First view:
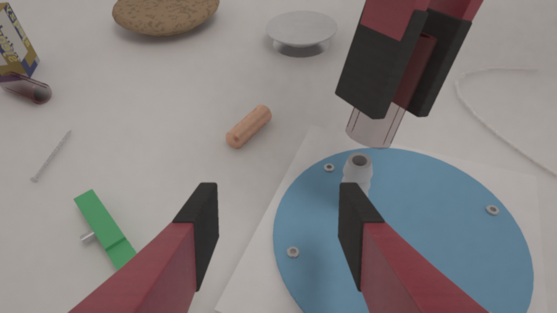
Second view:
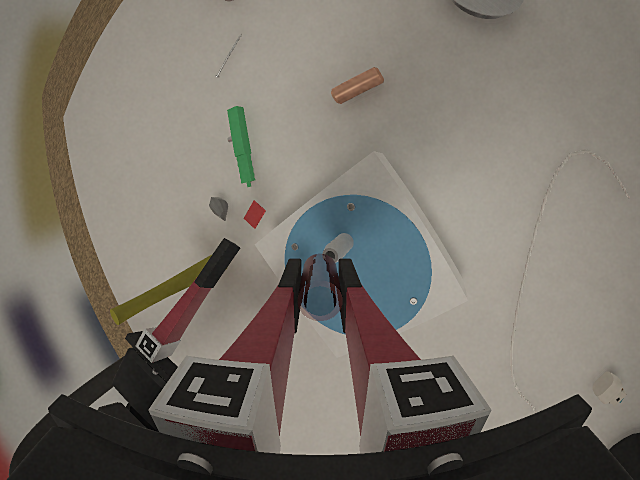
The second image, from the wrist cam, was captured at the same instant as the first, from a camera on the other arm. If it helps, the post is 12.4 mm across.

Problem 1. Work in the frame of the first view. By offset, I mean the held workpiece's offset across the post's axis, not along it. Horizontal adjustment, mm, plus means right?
-1.6 mm
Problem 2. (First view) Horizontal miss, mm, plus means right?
1.6 mm
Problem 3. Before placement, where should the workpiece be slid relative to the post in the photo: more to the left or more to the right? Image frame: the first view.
It should be slid more to the left.
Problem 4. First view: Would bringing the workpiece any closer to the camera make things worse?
Yes
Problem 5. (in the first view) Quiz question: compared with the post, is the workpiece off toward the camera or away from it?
Toward it
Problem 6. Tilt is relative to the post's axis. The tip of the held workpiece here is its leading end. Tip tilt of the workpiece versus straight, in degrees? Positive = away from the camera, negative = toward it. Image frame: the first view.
-19°
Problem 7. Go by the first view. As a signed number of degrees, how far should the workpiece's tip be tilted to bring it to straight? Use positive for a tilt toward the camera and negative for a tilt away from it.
-19°
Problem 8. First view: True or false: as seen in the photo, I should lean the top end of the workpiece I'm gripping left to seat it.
True
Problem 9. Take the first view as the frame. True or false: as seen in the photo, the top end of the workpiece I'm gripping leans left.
False
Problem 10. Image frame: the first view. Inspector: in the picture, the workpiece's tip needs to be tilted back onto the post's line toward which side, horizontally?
Right
